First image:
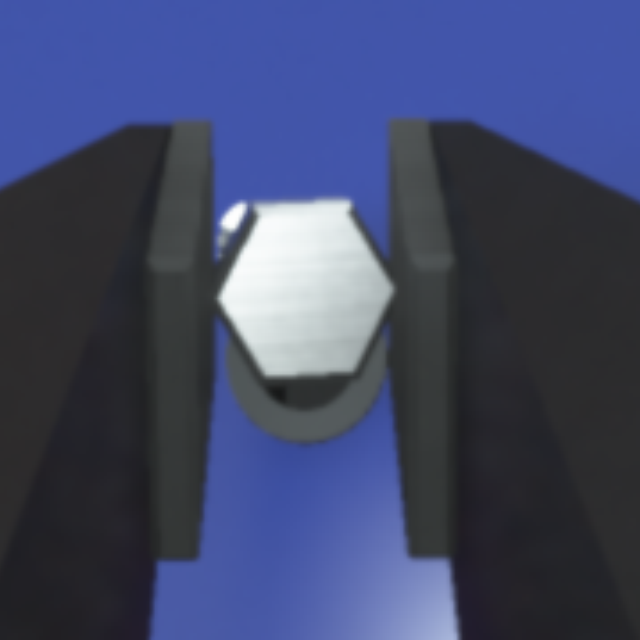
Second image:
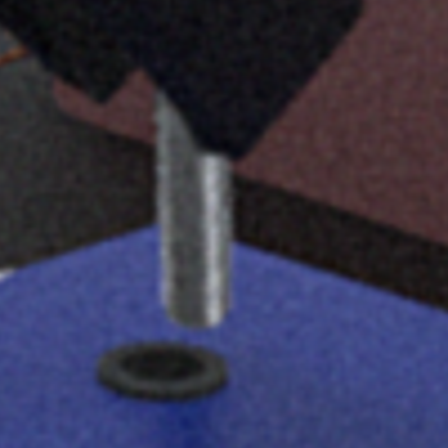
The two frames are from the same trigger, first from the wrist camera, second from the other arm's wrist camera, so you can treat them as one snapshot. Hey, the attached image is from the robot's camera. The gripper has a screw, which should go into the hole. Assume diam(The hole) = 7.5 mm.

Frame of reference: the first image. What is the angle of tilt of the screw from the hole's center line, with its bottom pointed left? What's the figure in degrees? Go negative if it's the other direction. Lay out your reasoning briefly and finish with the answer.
Bottom at x=257, y=243
30 mm back along its center line: x=302, y=288
If it were straight, that would be at x=188, y=119
The difference has a component of 111.5 px right
At about 17.6 px/mm, that's 111.5 / 17.6 = 6.3 mm
Its rear end leans asin(6.3 / 30) = 12° that way, so its bottom points left
Final answer: 12
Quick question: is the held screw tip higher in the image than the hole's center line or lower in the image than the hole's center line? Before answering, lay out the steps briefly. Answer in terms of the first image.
Bottom at x=257, y=243, hole at x=305, y=355
Gap along the axis ≈ 2.4 mm
Pushed straight in, it lands at x=261, y=251
Its miss has a component of 105.0 px up in the image
Scale that way ≈ 14.26 px/mm
Offset = 105.0 / 14.26 = 7.4 mm
Final answer: Higher
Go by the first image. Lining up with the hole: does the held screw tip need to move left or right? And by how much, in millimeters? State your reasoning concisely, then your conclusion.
Bottom at x=257, y=243, hole at x=305, y=355
Gap along the axis ≈ 2.4 mm
Pushed straight in, it lands at x=261, y=251
Its miss has a component of 44.1 px left
Scale that way ≈ 13.71 px/mm
Offset = 44.1 / 13.71 = 3.2 mm
Final answer: 3.2 mm right
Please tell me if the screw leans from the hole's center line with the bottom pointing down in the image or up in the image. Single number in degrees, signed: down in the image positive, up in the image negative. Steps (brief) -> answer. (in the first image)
Bottom at x=257, y=243
30 mm back along its center line: x=302, y=288
If it were straight, that would be at x=188, y=119
The difference has a component of 162.8 px down in the image
At about 17.84 px/mm, that's 162.8 / 17.84 = 9.1 mm
Its rear end leans asin(9.1 / 30) = 18° that way, so its bottom points up in the image
Final answer: -18
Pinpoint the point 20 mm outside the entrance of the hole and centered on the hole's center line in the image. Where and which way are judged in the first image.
x=269, y=296
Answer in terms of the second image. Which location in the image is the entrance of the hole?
x=162, y=365
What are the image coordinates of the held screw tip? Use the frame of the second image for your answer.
x=197, y=308
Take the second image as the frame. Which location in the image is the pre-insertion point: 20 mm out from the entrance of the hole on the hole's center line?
x=171, y=133
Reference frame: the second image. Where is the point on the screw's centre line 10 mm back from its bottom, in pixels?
x=194, y=219
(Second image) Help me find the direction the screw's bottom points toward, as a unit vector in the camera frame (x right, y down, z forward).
[0.07, 0.60, 0.80]
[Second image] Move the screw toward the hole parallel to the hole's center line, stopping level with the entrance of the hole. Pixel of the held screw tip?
x=196, y=333
